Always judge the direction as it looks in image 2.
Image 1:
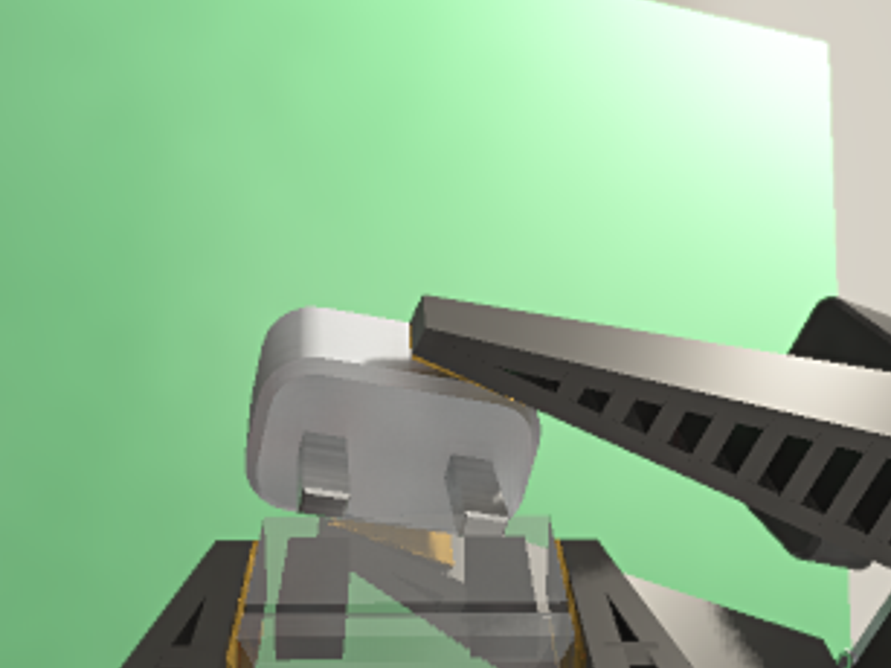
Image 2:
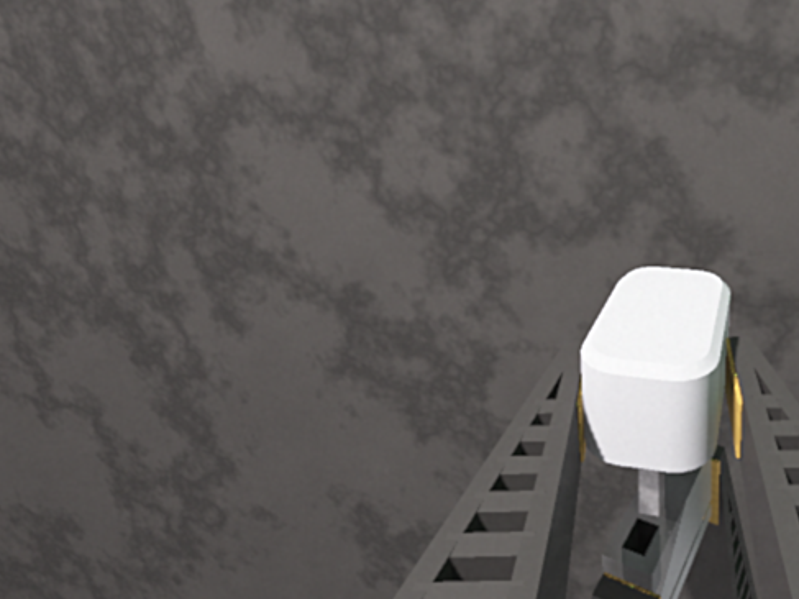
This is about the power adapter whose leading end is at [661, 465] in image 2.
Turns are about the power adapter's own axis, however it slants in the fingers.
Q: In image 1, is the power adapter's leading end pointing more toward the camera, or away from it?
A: toward
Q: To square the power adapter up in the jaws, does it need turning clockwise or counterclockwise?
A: counterclockwise
